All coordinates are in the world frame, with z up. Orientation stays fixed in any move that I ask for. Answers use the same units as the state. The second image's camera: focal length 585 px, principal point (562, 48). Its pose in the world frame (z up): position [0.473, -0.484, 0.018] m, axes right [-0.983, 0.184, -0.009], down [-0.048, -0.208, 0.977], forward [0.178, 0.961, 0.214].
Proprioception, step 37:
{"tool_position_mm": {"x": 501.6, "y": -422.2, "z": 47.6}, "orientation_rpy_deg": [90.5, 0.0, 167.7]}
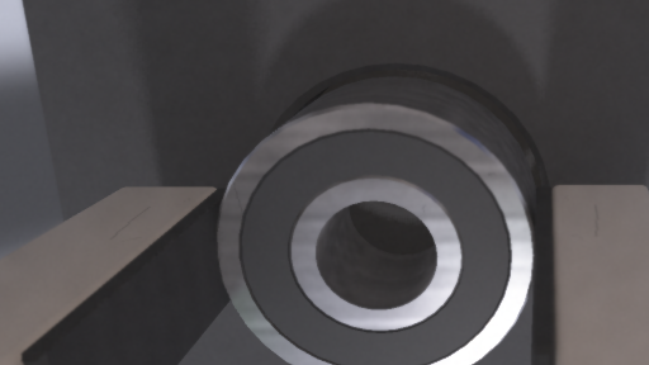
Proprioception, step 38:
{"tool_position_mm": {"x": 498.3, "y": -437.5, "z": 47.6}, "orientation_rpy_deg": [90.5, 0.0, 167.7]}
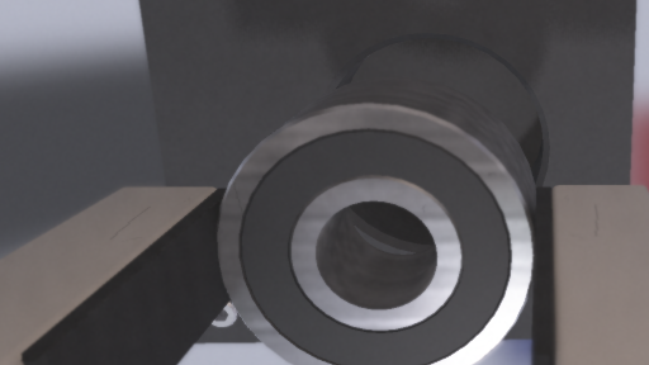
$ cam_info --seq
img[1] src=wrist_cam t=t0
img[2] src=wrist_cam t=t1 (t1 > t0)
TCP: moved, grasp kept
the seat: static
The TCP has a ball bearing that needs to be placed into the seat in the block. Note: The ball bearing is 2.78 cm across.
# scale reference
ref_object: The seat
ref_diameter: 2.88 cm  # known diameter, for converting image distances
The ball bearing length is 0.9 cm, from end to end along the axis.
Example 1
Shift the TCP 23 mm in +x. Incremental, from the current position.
{"x": 23.0, "y": 0.0, "z": 0.0}
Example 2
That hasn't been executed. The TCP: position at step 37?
{"x": 501.6, "y": -422.2, "z": 47.6}
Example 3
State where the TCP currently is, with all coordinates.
{"x": 498.3, "y": -437.5, "z": 47.6}
